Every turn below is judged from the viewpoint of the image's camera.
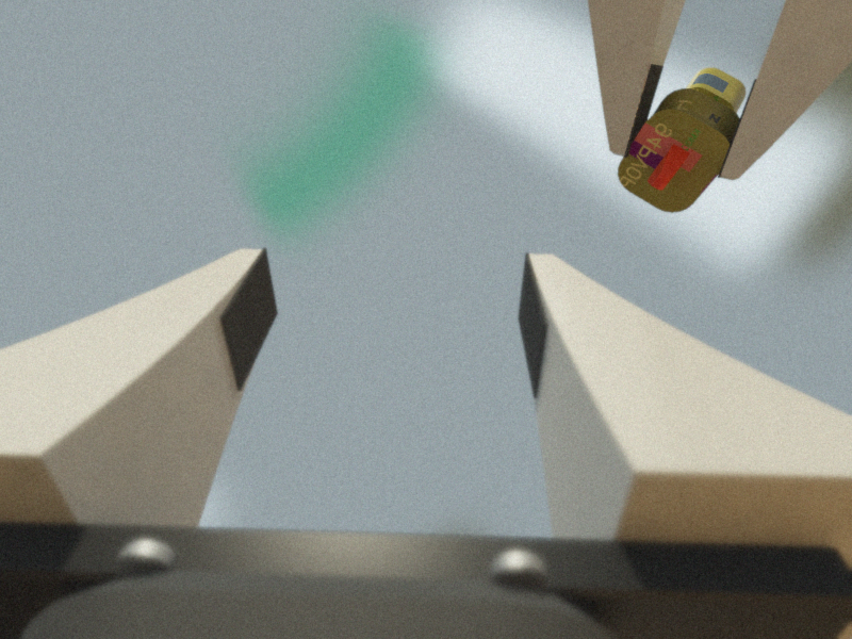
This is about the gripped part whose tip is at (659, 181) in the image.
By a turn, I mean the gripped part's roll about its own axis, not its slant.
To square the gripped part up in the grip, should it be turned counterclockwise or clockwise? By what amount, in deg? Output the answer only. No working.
Counterclockwise, 20°
